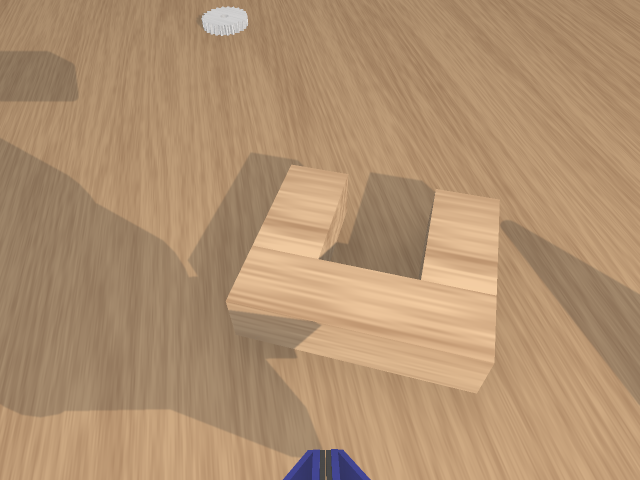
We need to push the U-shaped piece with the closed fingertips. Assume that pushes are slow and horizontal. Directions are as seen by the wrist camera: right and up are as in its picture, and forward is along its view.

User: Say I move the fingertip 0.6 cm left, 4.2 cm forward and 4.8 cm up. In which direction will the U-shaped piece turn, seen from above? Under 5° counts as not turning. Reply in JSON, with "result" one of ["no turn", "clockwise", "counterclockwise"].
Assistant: {"result": "clockwise"}

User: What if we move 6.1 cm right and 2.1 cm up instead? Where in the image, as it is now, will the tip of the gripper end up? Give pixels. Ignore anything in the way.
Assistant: (519, 398)
